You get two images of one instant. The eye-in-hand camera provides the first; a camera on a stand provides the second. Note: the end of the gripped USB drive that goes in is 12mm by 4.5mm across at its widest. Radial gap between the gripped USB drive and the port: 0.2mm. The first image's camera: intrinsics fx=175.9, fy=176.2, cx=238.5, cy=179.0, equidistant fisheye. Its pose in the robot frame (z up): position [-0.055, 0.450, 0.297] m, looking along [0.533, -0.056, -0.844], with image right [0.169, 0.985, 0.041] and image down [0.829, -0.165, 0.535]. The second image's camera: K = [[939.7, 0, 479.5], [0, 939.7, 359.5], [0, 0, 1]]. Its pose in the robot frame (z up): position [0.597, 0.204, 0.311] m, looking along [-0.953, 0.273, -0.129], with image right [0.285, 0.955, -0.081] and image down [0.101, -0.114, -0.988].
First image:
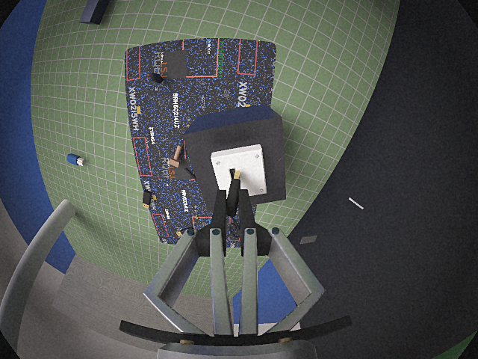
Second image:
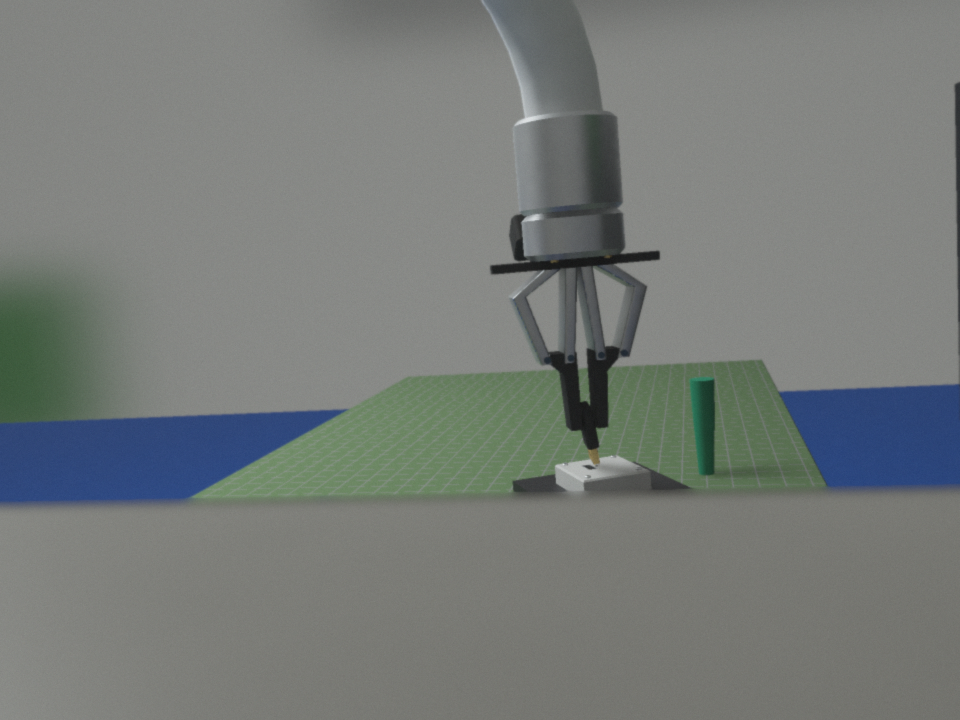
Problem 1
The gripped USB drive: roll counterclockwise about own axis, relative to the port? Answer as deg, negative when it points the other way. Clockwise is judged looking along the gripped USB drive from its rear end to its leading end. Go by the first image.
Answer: -10

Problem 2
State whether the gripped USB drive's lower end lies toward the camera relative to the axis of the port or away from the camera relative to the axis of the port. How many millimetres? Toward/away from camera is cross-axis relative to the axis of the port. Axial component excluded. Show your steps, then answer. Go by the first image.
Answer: The first image: leading end at (237, 175), port at (233, 174)
The second image: leading end at (594, 460), port at (589, 467)
Let g be the gap along the axis, d the offset away from the first image's camera, and s the offset to the right in the first image
s ≈ 4.4 mm
In the first image it looks 0.8 mm out along the axis: 0.51 g + 0.86 d - 0.02 s = 0.8
In the second image it looks 4.3 mm out along the axis: 0.97 g - 0.24 d + 0.06 s = 4.3
Solving: g = 3.9 mm, d = -1.3 mm
Final answer: toward, 1.3 mm

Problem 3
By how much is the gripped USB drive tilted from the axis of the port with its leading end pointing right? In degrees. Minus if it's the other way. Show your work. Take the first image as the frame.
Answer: Leading end at (237, 175)
30 mm back along its center line: (232, 200)
If it were straight, that would be at (239, 195)
The difference has a component of 6.6 px left
At about 1.26 px/mm, that's 6.6 / 1.26 = 5.2 mm
Its rear end leans asin(5.2 / 30) = 10° that way, so its leading end points right
Final answer: 10

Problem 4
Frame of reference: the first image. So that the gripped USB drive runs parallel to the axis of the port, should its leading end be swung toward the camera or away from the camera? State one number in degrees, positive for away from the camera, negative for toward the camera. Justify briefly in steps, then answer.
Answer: Leading end at (237, 175)
30 mm back along its center line: (232, 200)
If it were straight, that would be at (239, 195)
The difference has a component of 6.2 px away from the camera
At about 0.99 px/mm, that's 6.2 / 0.99 = 6.3 mm
Its rear end leans asin(6.3 / 30) = 12° that way, so its leading end points toward the camera
Final answer: 12
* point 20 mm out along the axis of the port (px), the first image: (233, 186)
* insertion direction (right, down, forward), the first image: [-0.04, -0.53, 0.84]
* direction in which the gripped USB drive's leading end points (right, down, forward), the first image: [0.13, -0.70, 0.70]
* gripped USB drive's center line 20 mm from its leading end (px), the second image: (589, 433)
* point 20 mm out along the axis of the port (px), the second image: (587, 437)
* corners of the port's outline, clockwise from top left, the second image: (582, 465), (589, 464), (596, 468), (589, 469)
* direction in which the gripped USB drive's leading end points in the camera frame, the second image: [0.22, 0.91, 0.35]
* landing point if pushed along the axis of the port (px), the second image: (595, 466)
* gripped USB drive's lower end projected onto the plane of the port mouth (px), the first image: (237, 173)
